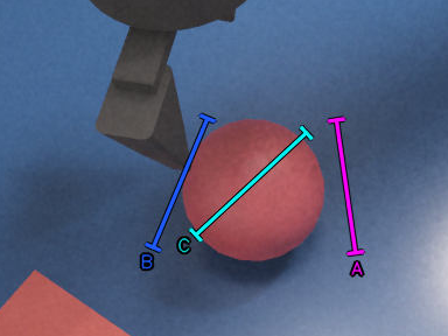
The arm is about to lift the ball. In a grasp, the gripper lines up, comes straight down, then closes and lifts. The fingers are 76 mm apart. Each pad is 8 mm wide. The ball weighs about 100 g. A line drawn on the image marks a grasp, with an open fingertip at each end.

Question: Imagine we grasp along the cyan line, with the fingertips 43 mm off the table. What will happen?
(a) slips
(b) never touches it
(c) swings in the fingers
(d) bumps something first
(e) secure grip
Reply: e
